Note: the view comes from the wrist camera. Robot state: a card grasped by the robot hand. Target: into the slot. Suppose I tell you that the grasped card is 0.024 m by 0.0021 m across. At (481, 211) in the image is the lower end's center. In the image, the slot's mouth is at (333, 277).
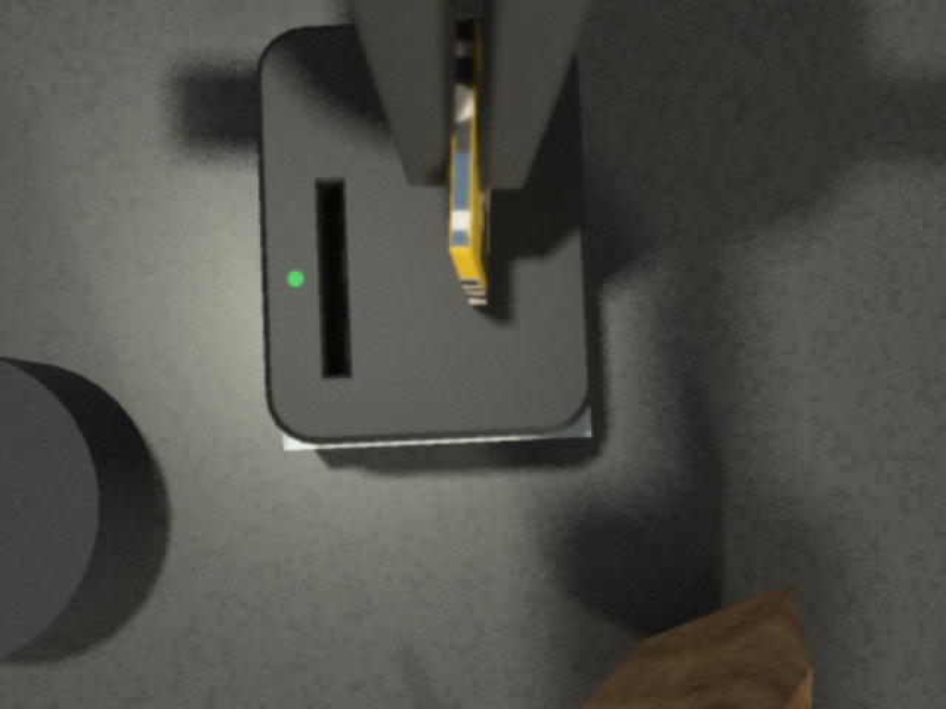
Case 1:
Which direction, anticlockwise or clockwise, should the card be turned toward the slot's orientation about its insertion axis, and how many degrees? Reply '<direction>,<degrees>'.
anticlockwise,4
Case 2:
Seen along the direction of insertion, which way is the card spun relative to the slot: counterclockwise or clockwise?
It's spun clockwise.
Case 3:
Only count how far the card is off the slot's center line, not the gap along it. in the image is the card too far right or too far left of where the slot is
too far right
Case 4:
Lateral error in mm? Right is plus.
18.7 mm
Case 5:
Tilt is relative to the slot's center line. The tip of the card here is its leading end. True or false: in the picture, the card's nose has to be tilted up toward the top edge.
True
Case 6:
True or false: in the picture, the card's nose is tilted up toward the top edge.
False
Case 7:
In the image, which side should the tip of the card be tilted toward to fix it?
Left
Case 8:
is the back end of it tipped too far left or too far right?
left
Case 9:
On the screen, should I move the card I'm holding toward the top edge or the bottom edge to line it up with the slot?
bottom
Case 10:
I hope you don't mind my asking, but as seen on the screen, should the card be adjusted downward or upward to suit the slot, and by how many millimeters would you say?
Downward, 8.2 mm
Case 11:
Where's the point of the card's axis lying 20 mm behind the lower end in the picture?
(470, 165)
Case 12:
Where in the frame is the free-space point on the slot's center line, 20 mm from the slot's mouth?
(308, 252)
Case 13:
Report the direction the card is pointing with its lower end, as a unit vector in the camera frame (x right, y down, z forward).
[0.06, 0.13, 0.99]
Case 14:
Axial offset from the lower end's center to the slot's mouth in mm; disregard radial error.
Hard to tell when looking along the axis: roughly 0 to 4 mm. A side view would help.
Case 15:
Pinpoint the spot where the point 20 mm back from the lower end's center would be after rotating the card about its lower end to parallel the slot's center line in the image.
(479, 176)
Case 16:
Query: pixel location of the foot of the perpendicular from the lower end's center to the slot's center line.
(332, 276)
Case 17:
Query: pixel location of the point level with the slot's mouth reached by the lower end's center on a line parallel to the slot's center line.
(481, 212)
